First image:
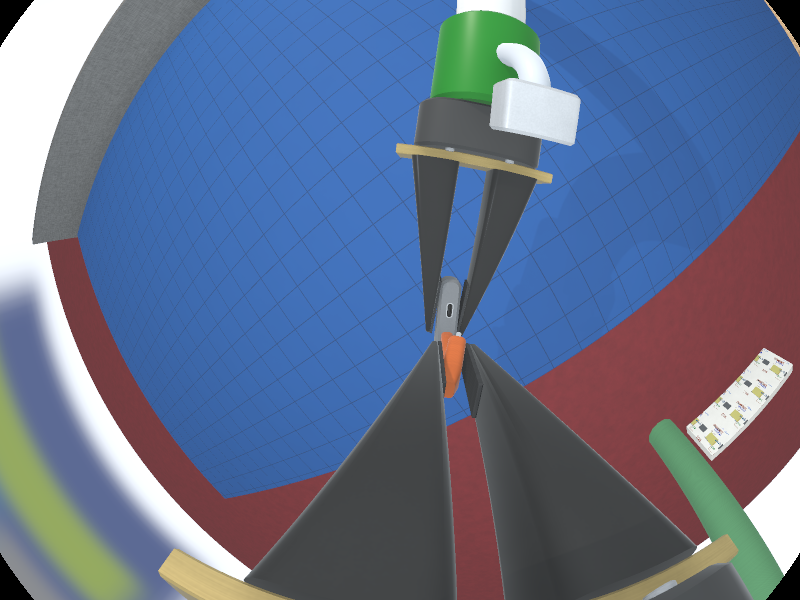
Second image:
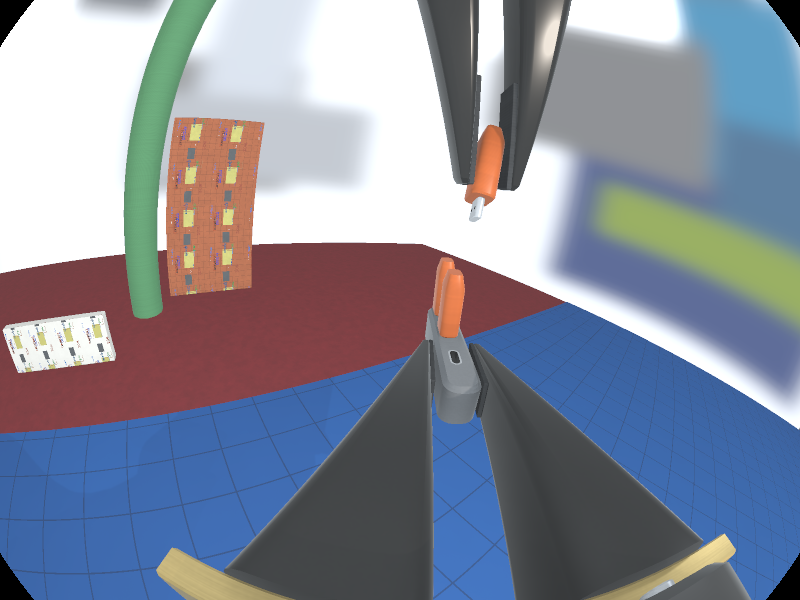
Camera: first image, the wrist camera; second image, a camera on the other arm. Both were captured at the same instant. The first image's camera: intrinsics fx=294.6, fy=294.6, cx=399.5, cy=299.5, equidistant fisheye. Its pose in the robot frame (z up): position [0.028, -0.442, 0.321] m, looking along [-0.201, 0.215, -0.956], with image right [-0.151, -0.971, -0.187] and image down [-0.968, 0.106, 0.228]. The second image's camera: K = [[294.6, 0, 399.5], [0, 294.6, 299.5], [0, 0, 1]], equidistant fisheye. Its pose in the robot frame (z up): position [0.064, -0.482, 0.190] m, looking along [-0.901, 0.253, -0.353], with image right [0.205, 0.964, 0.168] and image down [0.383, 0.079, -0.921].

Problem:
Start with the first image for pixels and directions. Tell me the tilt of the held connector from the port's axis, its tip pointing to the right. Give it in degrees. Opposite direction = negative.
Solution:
16
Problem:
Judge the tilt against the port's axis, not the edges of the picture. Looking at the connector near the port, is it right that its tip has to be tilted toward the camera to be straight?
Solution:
No
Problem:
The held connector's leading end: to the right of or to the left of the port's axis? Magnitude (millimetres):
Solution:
0.3 mm right
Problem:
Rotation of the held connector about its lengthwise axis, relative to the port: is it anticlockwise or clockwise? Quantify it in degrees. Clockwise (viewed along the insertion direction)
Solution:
0 degrees
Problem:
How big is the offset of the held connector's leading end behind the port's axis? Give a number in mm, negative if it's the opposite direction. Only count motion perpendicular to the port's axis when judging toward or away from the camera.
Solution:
0.1
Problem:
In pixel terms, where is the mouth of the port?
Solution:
(449, 310)
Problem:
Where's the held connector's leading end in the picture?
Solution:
(458, 338)
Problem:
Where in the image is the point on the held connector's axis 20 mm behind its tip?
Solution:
(452, 365)
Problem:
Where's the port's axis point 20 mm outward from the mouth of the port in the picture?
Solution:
(452, 319)
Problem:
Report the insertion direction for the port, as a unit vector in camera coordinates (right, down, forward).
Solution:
[0.09, -0.23, 0.97]
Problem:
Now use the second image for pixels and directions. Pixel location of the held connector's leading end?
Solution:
(474, 219)
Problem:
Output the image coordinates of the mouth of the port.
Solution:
(454, 357)
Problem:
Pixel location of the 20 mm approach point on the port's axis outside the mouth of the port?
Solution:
(463, 309)
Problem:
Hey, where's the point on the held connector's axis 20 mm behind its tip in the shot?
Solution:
(485, 165)
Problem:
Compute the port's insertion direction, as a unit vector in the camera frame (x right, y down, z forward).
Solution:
[-0.07, 0.93, 0.36]
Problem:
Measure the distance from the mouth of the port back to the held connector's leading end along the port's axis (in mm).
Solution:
51.6
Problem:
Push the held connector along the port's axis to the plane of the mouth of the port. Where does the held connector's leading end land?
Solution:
(454, 357)
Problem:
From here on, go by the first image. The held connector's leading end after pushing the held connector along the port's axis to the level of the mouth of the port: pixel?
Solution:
(450, 310)
